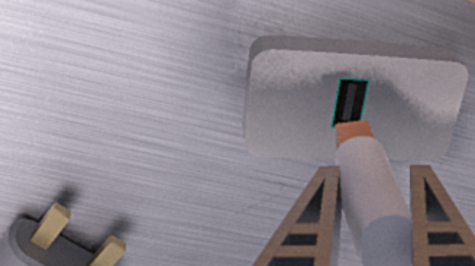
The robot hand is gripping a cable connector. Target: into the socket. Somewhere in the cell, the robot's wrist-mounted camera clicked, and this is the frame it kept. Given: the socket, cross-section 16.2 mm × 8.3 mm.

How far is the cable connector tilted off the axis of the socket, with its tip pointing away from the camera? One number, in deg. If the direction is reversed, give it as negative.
-1
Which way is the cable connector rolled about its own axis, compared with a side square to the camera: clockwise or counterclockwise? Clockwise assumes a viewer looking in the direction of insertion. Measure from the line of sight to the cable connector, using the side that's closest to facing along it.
Clockwise
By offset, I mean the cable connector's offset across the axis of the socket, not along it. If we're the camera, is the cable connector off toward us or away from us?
toward us
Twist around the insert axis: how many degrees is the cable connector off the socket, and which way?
12°, counterclockwise
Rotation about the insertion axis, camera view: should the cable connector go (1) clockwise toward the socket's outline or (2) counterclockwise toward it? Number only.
1
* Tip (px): (352, 148)
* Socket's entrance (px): (349, 103)
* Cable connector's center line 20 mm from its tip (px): (370, 199)
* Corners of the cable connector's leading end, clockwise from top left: (334, 123), (367, 119), (368, 171), (338, 176)
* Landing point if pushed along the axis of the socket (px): (326, 78)
